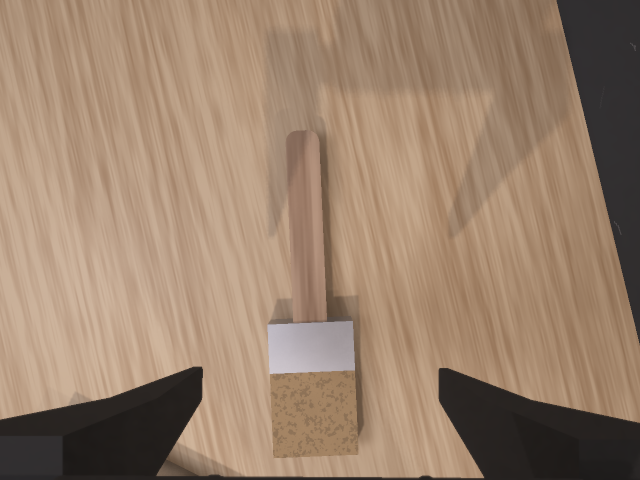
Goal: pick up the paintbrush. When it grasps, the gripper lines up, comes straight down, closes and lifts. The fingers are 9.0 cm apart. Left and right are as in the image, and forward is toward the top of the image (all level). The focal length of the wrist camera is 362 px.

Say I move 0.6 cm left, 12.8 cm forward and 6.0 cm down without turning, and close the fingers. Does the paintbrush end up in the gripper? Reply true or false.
false
